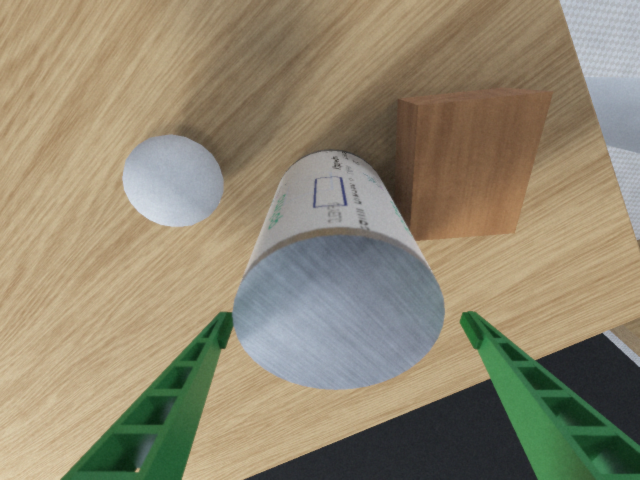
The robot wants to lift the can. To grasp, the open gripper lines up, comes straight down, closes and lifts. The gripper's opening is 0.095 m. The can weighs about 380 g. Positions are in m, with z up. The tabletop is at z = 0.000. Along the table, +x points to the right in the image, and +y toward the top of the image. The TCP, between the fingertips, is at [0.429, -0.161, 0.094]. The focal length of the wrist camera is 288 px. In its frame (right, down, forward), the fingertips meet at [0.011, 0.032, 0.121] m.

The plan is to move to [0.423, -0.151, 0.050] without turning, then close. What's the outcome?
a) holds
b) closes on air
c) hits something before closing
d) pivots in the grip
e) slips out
a

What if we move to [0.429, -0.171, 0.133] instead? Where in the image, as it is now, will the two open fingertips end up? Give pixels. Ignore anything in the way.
[207, 426] and [502, 427]

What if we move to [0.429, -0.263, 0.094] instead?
[259, 441] and [418, 442]
